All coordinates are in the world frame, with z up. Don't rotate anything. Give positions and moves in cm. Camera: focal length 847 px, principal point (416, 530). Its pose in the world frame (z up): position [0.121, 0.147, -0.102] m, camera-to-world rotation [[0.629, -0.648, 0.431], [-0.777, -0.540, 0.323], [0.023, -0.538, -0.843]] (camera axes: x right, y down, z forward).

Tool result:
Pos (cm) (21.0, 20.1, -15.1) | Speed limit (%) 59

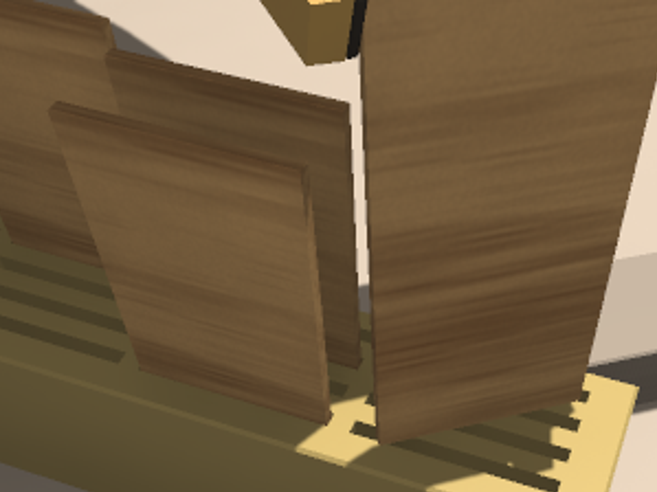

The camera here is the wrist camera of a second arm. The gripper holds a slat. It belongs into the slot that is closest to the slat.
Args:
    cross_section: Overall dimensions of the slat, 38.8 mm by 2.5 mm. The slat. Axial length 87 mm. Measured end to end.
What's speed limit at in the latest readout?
59%
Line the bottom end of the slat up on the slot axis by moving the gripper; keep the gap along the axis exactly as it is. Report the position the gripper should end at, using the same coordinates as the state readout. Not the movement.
(20.9, 20.3, -15.1)
